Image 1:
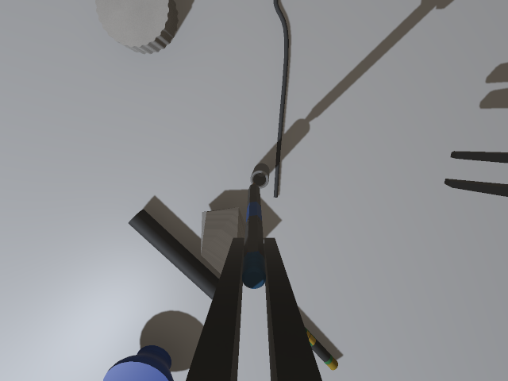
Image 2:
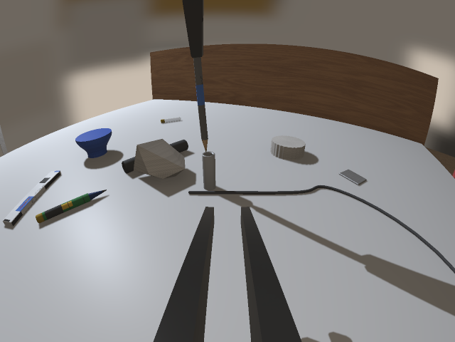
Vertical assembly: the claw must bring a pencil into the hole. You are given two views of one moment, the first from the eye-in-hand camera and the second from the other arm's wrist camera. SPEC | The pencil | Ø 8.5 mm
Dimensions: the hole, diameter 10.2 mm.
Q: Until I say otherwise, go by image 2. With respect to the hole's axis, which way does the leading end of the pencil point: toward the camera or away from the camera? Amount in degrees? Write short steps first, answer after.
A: If it were straight, the pencil would be seen about 67° from end-on
It's seen about 63° from end-on
Its back end leans 67 - 63 = 4° toward the camera, so its leading end points away from the camera
Final answer: away, 4°

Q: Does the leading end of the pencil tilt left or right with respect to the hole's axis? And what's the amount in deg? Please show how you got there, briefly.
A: Leading end at (206,152)
50 mm back along its center line: (201,110)
If it were straight, that would be at (205,109)
The difference has a component of 3.2 px left
At about 0.94 px/mm, that's 3.2 / 0.94 = 3.4 mm
Its back end leans asin(3.4 / 50) = 4° that way, so its leading end points right
Final answer: right, 4°

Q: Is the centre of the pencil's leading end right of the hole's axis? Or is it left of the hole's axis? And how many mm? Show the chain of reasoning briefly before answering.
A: Leading end at (206,152), hole at (208,153)
Gap along the axis ≈ 0.2 mm
Pushed straight in, it lands at (206,152)
Its miss has a component of 2.4 px left
Scale that way ≈ 0.87 px/mm
Offset = 2.4 / 0.87 = 2.8 mm
Final answer: left, 2.8 mm

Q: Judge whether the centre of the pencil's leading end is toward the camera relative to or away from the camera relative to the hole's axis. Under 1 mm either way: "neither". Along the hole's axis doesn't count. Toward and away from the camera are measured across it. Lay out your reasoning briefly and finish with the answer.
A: Leading end at (206,152), hole at (208,153)
Gap along the axis ≈ 0.2 mm
Pushed straight in, it lands at (206,152)
Its miss has a component of 1.6 px away from the camera
Scale that way ≈ 0.35 px/mm
Offset = 1.6 / 0.35 = 4.6 mm
Final answer: away

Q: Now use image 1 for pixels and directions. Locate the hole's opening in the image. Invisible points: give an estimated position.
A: (259,179)

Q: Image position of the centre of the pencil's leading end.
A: (253,183)

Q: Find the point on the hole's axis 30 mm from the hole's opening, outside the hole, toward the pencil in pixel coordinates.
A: (257,187)

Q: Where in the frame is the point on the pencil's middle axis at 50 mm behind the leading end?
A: (253,204)

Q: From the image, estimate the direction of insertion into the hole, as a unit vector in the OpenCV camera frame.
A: [0.06, -0.22, 0.97]

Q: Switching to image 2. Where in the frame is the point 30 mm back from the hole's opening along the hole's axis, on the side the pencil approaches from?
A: (208,128)

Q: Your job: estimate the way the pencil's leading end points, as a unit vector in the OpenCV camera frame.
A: [0.05, 0.85, 0.53]

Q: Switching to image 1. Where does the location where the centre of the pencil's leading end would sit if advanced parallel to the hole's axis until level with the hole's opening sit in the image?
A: (254,183)

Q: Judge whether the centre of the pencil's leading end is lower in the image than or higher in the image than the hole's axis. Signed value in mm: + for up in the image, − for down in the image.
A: -2.9

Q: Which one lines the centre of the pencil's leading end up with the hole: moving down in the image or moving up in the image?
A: up
